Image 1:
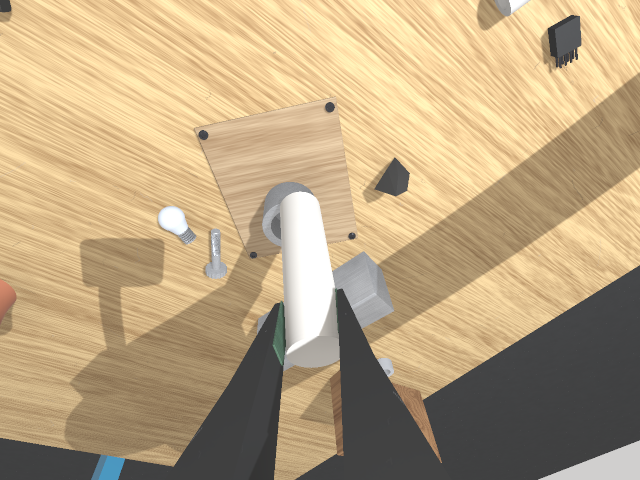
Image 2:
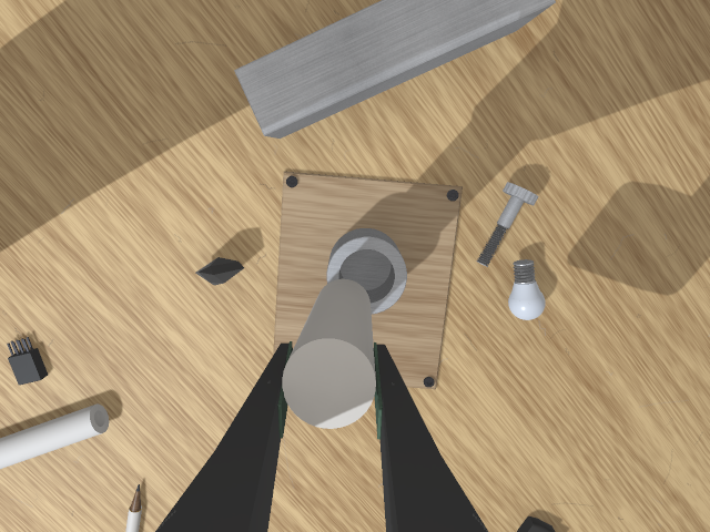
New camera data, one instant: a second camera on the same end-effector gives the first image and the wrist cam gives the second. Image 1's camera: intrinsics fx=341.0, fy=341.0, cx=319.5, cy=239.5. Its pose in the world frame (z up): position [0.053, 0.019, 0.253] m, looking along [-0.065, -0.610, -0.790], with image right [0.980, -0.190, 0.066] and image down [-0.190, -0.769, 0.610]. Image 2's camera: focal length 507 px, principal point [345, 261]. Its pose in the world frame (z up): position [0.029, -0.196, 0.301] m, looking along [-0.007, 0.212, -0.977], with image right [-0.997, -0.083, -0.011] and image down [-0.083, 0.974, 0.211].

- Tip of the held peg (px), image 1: [299, 208]
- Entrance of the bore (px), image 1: [290, 226]
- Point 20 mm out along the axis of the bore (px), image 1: [290, 242]
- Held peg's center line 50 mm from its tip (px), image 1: [305, 255]
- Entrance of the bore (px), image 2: [366, 276]
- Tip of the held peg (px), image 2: [343, 305]
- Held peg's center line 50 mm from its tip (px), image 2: [339, 329]
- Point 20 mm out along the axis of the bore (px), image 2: [368, 286]
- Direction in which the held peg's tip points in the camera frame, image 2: [0.04, -0.12, 0.99]
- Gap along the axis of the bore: 3 mm
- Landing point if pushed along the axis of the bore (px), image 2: [343, 304]
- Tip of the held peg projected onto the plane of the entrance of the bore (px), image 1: [299, 206]
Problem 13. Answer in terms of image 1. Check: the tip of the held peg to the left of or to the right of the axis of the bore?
Right
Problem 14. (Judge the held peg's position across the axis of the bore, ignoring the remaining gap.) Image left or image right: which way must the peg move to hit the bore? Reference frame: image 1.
Image left
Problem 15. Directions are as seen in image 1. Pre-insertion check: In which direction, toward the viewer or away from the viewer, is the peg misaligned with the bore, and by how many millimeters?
Toward the viewer, 19 mm
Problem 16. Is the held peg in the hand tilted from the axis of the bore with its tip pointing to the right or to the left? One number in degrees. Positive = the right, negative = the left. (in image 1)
-3
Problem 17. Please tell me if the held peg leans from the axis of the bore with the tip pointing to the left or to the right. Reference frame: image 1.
Left
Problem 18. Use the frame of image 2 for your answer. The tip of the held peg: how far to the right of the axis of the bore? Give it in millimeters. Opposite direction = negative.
-13
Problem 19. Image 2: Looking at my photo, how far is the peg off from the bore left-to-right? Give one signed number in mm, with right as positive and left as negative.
-13 mm
